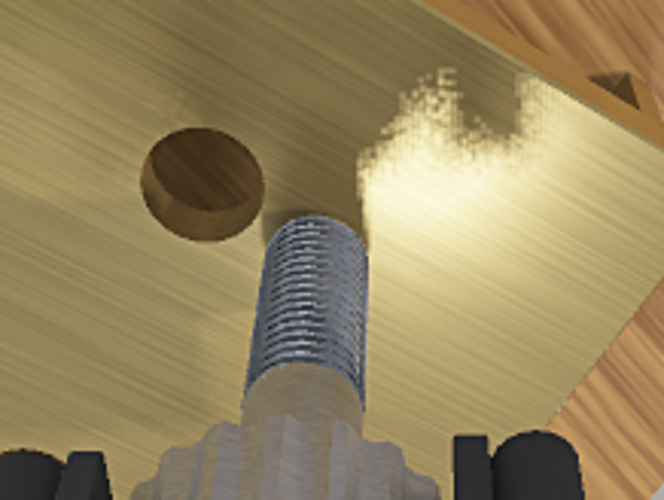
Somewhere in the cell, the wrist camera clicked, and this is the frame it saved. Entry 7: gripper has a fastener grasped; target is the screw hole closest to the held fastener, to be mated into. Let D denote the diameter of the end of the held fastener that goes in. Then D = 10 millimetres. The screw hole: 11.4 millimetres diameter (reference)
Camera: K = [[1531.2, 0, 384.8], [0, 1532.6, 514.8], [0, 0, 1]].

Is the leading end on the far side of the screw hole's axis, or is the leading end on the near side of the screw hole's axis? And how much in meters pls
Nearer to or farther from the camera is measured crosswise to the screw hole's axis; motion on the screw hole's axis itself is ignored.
far side, 0.0048 m

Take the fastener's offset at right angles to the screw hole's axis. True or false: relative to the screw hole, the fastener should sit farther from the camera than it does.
False

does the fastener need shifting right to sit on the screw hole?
no

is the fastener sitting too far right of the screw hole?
yes

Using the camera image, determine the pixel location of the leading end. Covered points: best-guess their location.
(316, 260)

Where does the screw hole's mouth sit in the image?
(202, 186)

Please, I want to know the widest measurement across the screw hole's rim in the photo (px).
126 px

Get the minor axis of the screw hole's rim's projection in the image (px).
113 px

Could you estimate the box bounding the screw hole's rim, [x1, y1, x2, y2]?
[140, 127, 264, 242]

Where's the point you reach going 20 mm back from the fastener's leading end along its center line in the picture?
(306, 373)

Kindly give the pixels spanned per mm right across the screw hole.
11.0

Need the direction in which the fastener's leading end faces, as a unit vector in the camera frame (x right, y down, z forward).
[0.01, -0.60, 0.80]

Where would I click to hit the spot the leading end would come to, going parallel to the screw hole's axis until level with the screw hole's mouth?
(317, 254)

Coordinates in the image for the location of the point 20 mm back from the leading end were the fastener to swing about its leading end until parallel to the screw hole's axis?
(306, 373)
